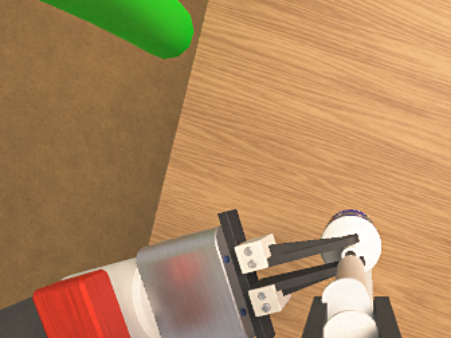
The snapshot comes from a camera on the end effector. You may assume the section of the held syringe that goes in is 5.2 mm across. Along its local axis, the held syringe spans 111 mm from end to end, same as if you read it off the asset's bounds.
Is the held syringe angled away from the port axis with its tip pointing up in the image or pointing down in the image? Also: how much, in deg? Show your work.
Tip at (350, 258)
50 mm back along its center line: (350, 282)
If it were straight, that would be at (350, 282)
The difference has a component of 0.0 px up in the image
At about 2.26 px/mm, that's 0.0 / 2.26 = 0.0 mm
Its back end leans asin(0.0 / 50) = 0° that way
So: 0°
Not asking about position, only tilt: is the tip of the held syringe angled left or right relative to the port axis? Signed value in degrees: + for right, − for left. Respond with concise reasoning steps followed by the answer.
Tip at (350, 258)
50 mm back along its center line: (350, 282)
If it were straight, that would be at (350, 282)
The difference has a component of 0.1 px right
At about 2.32 px/mm, that's 0.1 / 2.32 = 0.0 mm
Its back end leans asin(0.0 / 50) = 0° that way
So: 0
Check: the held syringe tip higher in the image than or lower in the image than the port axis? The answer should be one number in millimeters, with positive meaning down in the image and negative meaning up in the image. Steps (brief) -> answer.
Tip at (350, 258), port at (350, 256)
Gap along the axis ≈ 11.1 mm
Pushed straight in, it lands at (350, 254)
Its miss has a component of 1.6 px up in the image
Scale that way ≈ 1.67 px/mm
Offset = 1.6 / 1.67 = 1.0 mm
So: -1.0
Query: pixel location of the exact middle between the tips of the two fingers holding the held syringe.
(351, 308)
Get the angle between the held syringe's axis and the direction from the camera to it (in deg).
12°
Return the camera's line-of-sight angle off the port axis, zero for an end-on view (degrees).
11°
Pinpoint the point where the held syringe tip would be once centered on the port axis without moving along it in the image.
(350, 260)
